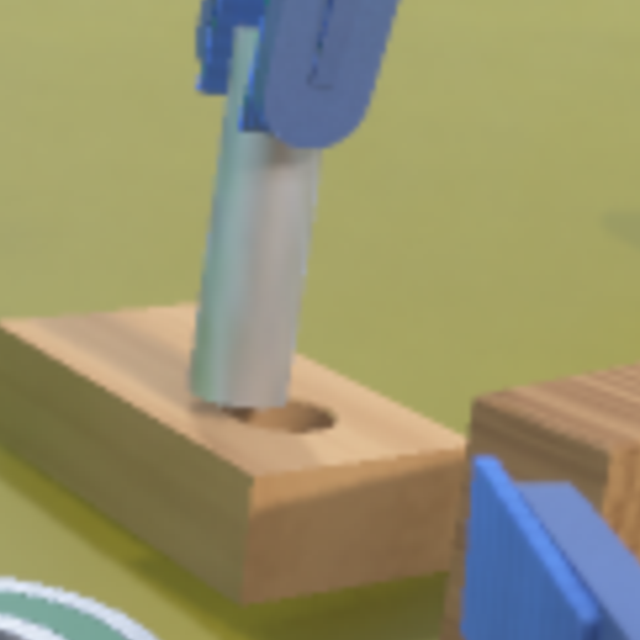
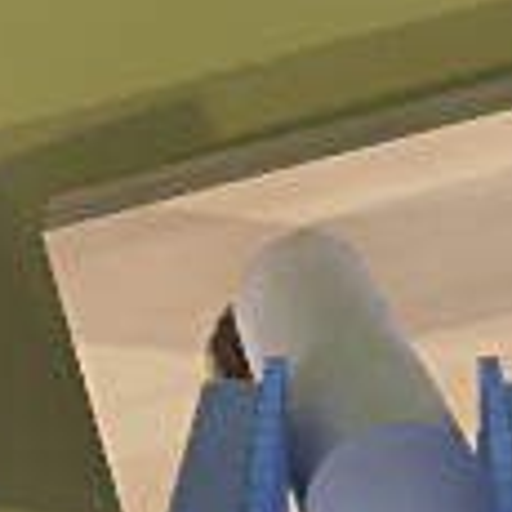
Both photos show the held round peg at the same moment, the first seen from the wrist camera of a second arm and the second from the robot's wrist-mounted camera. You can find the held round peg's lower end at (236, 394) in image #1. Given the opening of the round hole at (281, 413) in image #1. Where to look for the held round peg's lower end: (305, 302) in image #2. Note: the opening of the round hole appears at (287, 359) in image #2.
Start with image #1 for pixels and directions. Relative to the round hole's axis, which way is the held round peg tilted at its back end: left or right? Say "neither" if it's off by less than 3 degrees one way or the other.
neither
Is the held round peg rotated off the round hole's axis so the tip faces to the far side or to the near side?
near side
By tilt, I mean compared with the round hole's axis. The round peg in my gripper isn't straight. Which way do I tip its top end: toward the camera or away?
Toward the camera.
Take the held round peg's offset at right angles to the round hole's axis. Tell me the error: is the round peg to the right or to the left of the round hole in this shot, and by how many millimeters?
To the left, 5.8 millimeters
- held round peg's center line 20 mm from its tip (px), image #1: (258, 240)
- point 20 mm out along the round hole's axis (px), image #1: (297, 261)
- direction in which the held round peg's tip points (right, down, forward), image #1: [-0.11, 0.97, 0.20]
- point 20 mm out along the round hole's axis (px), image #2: (303, 426)
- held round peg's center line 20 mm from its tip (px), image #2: (339, 378)
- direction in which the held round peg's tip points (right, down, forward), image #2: [-0.18, -0.26, 0.95]
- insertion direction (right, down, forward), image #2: [-0.12, -0.20, 0.97]
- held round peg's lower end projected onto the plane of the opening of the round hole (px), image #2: (304, 296)
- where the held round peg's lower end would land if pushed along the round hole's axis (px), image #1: (234, 409)
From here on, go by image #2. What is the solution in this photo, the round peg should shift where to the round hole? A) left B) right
A
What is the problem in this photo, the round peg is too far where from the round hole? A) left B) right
B
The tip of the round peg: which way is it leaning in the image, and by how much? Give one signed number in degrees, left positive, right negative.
3°
